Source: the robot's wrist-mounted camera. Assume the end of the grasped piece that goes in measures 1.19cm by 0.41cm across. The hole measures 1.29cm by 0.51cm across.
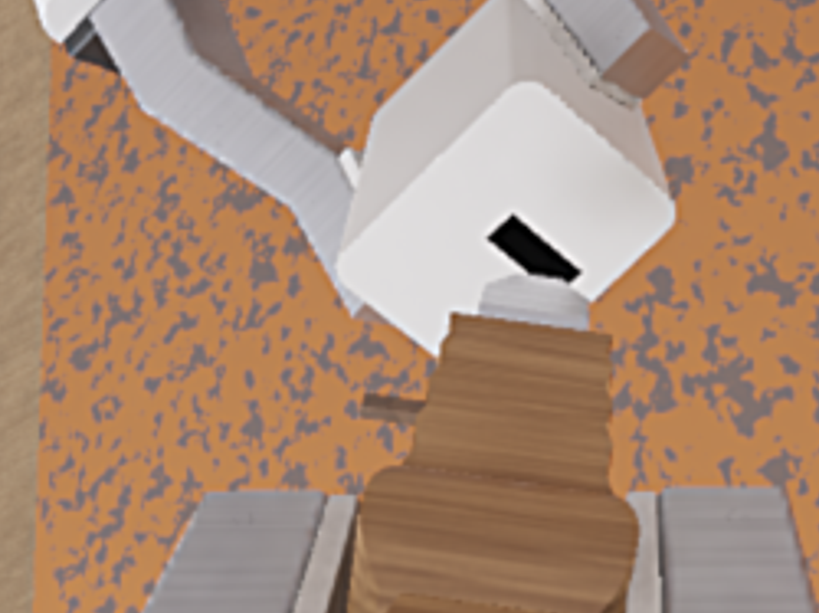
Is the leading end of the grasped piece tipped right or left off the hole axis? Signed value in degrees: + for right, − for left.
+6
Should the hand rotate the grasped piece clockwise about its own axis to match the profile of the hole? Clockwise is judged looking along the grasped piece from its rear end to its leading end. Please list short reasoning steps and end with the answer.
Across its leading end, its midline runs from (515, 280) to (560, 287)
Matched to the hole, that would run from (521, 268) to (554, 299)
So it's rolled about 36° counterclockwise
Answer: yes
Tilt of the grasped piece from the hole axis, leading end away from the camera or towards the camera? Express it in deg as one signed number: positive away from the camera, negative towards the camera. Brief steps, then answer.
If it were straight, the grasped piece would be seen about 31° from end-on
It's seen about 24° from end-on
Its rear end leans 31 - 24 = 7° towards the camera, so its leading end points away from the camera
Answer: +7
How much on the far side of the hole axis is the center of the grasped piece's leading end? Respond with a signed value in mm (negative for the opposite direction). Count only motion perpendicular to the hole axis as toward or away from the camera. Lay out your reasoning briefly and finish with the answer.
Leading end at (538, 284), hole at (534, 255)
Gap along the axis ≈ 11.9 mm
Pushed straight in, it lands at (534, 235)
Its miss has a component of 20.3 px towards the camera
Scale that way ≈ 6.91 px/mm
Offset = 20.3 / 6.91 = 2.9 mm
Answer: -2.9
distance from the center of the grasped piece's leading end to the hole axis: 2.9 mm
